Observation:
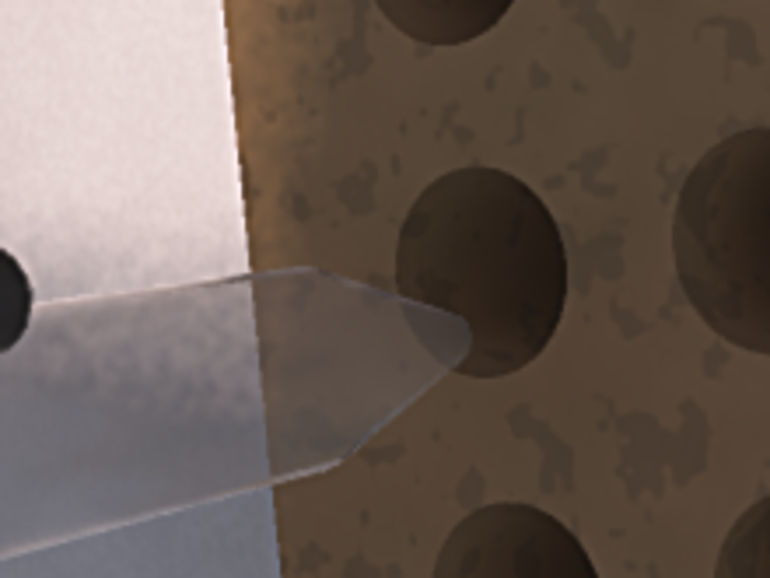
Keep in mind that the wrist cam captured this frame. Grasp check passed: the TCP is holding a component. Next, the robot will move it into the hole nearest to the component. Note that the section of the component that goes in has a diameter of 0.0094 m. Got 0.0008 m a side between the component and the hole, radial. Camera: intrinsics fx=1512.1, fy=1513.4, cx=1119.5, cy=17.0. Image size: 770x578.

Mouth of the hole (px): (479, 271)
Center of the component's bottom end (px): (455, 337)
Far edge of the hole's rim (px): (397, 292)
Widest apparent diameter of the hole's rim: 212 px
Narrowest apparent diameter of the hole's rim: 170 px
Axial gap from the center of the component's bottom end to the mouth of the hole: 1.7 mm
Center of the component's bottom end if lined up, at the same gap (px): (455, 277)
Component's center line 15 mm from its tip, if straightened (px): (193, 407)
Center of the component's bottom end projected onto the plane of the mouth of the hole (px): (479, 331)

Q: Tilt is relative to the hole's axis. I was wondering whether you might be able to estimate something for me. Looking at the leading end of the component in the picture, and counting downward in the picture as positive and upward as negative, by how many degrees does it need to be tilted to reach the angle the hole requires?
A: -2.6°

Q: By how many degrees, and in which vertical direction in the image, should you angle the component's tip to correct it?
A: 2.6° up

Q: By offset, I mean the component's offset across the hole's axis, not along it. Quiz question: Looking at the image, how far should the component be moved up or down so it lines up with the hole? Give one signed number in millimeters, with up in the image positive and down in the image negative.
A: +3.0 mm

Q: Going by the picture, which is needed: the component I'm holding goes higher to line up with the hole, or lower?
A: higher
